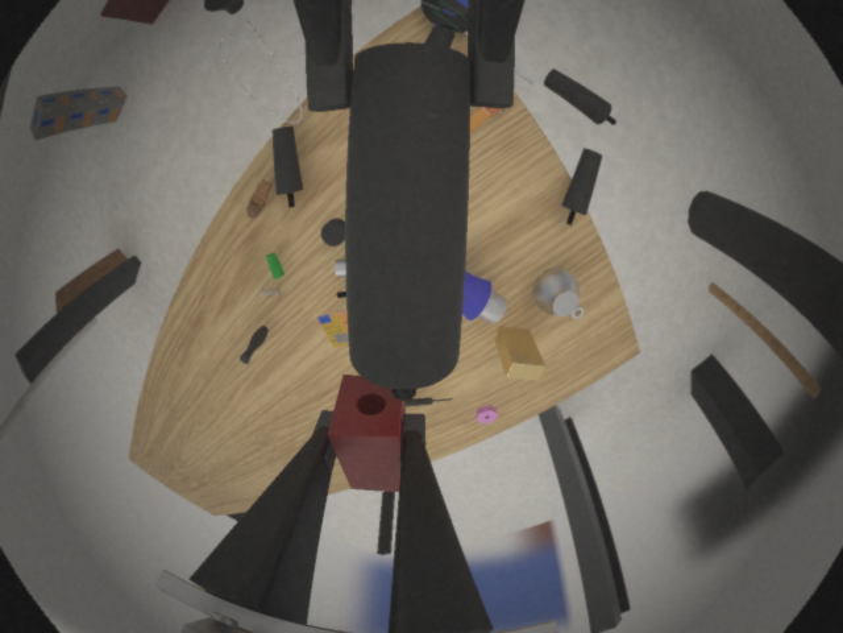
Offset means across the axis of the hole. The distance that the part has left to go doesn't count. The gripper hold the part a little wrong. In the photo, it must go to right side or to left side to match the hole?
Left side
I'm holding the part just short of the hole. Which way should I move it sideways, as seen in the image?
Left.
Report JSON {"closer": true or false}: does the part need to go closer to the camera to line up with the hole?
{"closer": false}
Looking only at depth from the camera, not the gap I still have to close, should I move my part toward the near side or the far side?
Toward the far side.
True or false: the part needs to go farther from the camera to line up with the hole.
True
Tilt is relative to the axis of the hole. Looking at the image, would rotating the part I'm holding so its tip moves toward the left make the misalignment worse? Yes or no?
Yes
